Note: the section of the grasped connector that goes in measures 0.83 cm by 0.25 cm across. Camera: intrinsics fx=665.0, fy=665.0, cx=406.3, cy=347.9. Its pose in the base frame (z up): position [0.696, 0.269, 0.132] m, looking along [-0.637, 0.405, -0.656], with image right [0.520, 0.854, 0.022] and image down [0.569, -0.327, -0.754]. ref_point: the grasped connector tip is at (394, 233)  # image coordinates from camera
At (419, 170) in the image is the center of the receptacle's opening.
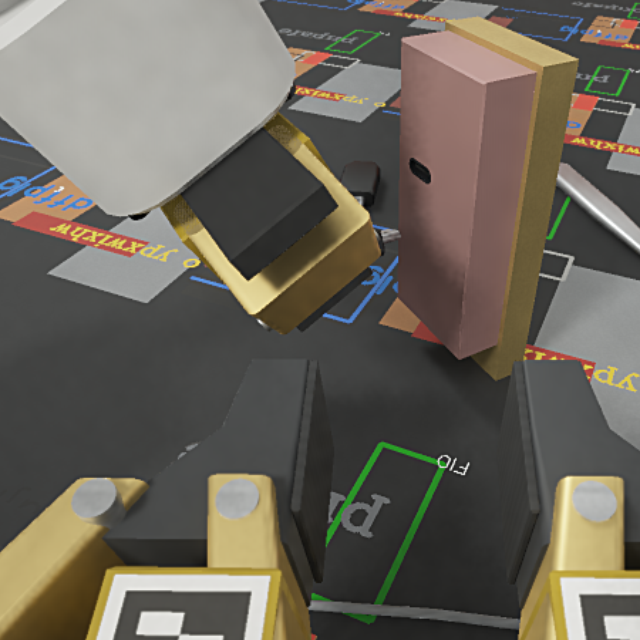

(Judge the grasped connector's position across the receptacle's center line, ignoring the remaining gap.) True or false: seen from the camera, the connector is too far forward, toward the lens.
False
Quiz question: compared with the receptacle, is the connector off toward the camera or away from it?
Away from it
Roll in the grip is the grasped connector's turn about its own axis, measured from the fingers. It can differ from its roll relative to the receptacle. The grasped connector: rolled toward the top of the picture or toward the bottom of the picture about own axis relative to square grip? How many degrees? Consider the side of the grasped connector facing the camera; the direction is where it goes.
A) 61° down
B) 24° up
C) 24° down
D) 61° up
B
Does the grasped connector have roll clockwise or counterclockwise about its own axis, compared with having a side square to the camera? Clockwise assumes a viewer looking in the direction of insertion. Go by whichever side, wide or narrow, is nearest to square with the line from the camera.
clockwise
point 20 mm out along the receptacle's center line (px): (347, 189)
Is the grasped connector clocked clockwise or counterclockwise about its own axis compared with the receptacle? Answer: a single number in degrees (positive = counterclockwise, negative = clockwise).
24
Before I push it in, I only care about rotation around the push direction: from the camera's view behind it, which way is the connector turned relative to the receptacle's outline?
Counterclockwise
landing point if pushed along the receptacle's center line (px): (403, 231)
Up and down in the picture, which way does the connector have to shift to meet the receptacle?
Up
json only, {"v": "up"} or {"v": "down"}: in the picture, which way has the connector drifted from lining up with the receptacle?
{"v": "down"}
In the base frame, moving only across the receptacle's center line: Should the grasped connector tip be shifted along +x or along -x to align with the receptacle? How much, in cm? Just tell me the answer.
0.7 cm +x
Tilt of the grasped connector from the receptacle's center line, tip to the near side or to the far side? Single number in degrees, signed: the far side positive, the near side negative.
0
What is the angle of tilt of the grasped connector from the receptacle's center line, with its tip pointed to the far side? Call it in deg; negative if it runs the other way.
0
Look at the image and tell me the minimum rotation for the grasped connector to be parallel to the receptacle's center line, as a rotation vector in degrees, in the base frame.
[0, 0, 0]
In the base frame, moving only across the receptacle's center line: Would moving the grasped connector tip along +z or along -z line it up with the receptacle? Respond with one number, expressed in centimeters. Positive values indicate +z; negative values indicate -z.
2.1
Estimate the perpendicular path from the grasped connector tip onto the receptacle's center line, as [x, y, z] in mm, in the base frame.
[7.1, 0.0, 20.7]
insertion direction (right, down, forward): [0.85, -0.33, 0.40]
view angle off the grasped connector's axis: 64°
